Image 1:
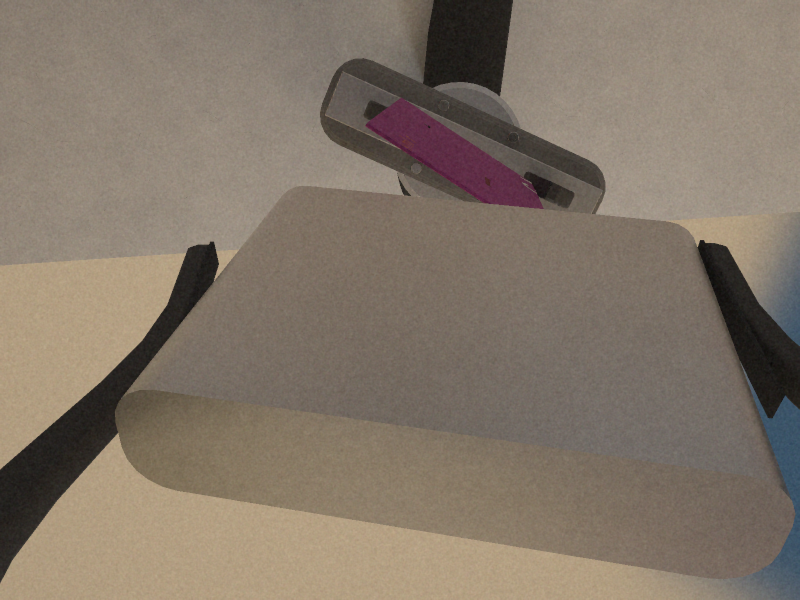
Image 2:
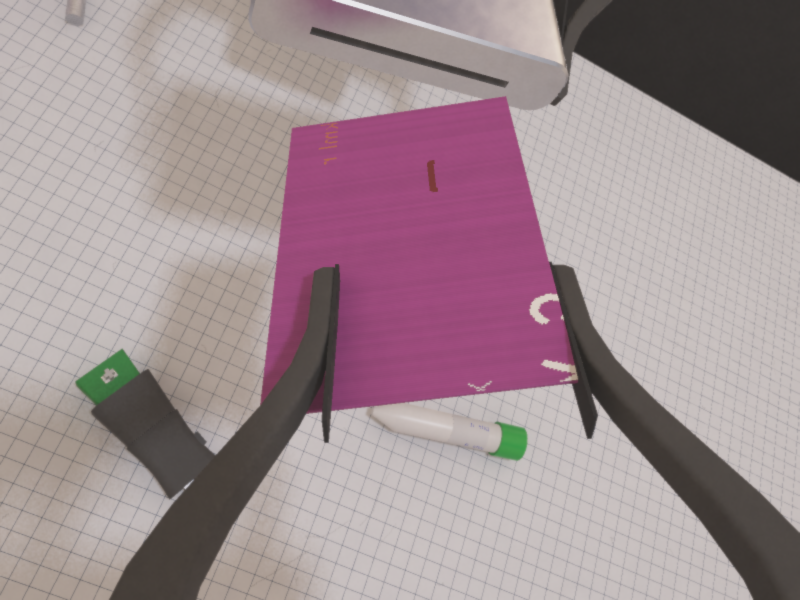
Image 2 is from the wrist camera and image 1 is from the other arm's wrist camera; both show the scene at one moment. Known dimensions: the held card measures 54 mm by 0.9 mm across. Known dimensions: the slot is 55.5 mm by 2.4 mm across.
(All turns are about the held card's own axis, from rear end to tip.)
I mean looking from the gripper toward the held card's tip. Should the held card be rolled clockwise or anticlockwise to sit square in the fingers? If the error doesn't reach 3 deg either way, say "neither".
Clockwise

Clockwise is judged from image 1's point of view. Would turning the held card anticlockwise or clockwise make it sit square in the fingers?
Anticlockwise
